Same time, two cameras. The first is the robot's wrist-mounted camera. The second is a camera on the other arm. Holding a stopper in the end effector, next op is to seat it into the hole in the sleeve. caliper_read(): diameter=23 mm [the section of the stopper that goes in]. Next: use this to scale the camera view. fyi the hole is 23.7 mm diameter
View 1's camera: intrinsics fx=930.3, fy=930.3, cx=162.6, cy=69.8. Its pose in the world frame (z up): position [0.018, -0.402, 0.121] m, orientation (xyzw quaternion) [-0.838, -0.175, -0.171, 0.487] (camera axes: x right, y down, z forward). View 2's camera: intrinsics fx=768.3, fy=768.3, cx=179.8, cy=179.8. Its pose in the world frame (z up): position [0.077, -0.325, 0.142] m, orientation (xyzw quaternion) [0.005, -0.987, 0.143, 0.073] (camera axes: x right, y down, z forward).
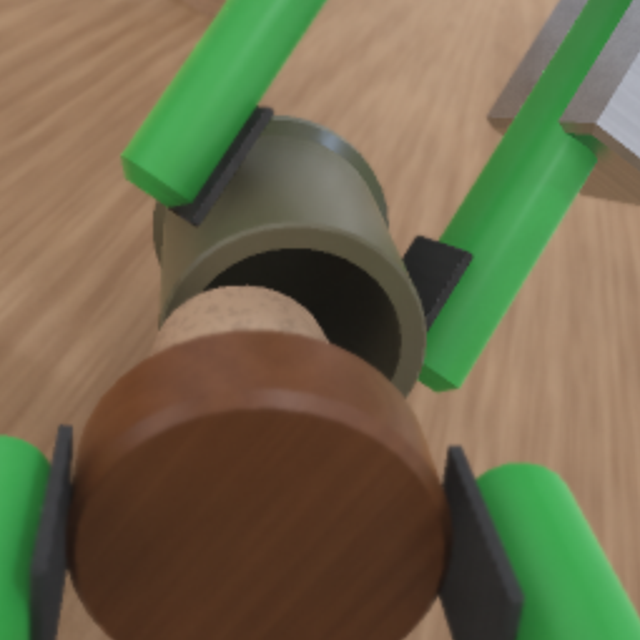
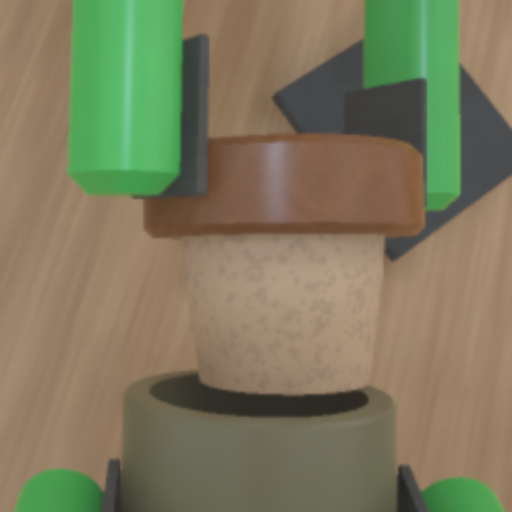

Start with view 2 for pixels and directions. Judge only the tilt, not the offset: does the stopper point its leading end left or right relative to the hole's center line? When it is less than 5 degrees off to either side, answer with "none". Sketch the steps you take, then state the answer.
Leading end at (283, 379)
20 mm back along its center line: (280, 205)
If it were straight, that would be at (285, 205)
The difference has a component of 5.2 px left
At about 8.61 px/mm, that's 5.2 / 8.61 = 0.6 mm
Its rear end leans asin(0.6 / 20) = 2° that way, so its leading end points right
Answer: none
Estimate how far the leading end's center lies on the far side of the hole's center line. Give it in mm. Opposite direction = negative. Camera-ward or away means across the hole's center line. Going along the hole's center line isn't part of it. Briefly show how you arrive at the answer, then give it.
View 2: leading end at (283, 379), hole at (257, 391)
View 1: leading end at (240, 362), hole at (291, 346)
Let g be the gap along the axis, d the offset away from view 2's camera, and s the offset to the right in view 2
s ≈ 2.8 mm
In view 2 it looks 1.5 mm out along the axis: 0.98 g + 0.2 d = 1.5
In view 1 it looks -5.8 mm across the axis (right is positive): -0.82 d - 0.57 s = -5.8
Solving: g = 0.5 mm, d = 5.1 mm
Answer: 5.1
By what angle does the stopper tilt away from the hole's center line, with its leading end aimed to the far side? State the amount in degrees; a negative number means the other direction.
-1
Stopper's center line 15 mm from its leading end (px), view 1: (249, 461)
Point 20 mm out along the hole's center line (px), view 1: (316, 475)
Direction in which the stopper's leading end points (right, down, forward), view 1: [0.02, -0.33, 0.95]
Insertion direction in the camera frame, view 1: [0.03, -0.29, 0.96]
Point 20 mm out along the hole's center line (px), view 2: (260, 208)
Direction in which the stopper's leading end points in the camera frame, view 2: [0.01, 1.00, -0.10]
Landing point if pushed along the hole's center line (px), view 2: (283, 384)
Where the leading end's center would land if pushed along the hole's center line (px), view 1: (239, 359)
